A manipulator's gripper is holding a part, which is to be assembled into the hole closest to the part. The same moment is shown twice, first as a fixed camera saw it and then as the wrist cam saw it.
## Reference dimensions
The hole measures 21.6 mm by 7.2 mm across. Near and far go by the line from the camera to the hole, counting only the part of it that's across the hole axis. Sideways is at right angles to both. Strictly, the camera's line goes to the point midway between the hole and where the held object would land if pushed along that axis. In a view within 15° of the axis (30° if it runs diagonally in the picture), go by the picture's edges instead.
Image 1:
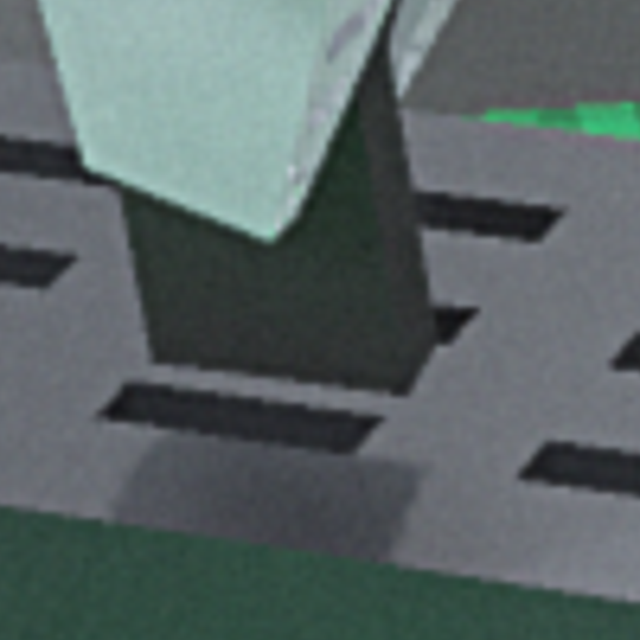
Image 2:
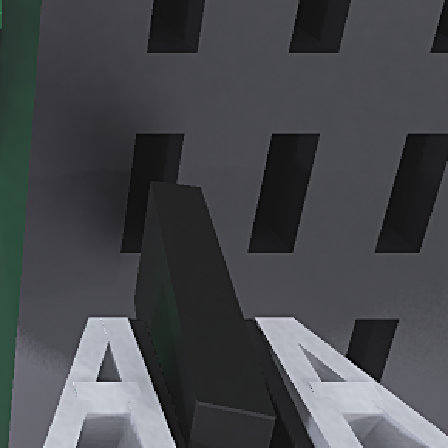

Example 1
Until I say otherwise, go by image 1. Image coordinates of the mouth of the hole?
(239, 417)

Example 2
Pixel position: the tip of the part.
(295, 354)

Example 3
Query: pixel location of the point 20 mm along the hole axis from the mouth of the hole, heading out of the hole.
(227, 177)

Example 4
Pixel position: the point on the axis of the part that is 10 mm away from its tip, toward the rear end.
(276, 250)

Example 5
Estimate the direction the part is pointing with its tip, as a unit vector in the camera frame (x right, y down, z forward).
[0.15, 0.85, 0.51]

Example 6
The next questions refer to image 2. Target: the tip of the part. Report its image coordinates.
(165, 245)

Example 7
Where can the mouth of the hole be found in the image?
(151, 195)

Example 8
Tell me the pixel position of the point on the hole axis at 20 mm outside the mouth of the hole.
(209, 290)

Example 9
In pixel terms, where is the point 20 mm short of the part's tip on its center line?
(188, 351)

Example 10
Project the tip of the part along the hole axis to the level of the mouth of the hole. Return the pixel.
(152, 221)

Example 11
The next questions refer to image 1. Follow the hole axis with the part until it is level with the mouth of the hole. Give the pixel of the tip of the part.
(298, 421)

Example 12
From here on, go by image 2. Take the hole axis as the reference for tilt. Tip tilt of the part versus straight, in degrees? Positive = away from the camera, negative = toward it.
+8°

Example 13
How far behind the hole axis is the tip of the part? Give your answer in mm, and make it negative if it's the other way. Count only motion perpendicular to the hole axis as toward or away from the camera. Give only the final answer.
4.3

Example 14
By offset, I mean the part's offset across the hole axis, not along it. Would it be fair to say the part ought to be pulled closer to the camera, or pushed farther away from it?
pulled

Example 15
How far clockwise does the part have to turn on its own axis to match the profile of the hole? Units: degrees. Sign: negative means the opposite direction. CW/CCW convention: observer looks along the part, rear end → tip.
0

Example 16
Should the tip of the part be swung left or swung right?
It should be swung left.

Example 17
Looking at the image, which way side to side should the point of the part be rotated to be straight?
Left
